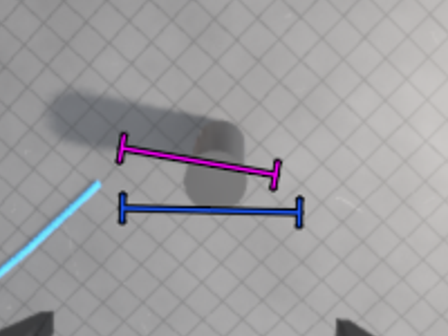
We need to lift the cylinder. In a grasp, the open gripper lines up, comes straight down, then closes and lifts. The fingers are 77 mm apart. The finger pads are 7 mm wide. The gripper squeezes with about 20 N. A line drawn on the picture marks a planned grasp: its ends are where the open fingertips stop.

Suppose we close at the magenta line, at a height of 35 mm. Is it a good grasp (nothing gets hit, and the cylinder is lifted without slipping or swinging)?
Yes
